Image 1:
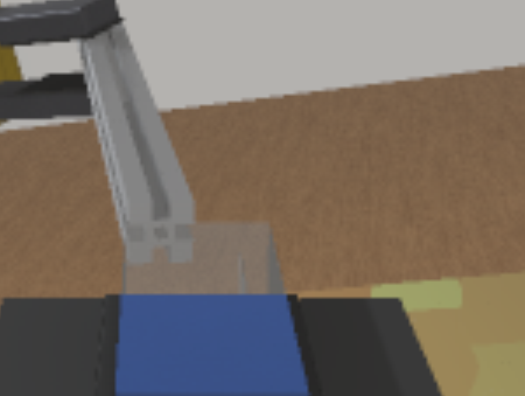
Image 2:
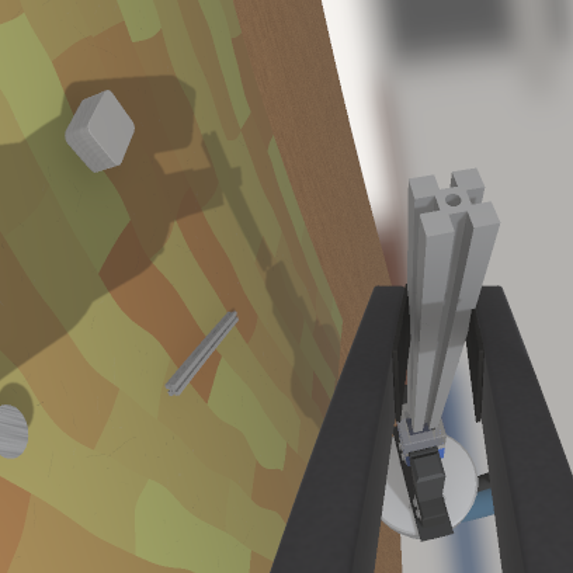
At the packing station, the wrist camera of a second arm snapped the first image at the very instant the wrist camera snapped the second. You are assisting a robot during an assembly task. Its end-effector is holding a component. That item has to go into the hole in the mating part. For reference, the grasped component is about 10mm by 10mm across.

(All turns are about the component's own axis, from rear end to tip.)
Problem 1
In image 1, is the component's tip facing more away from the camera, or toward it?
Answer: Toward
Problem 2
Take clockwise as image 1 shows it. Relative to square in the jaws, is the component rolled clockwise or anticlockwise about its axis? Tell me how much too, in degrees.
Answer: Clockwise, 15°
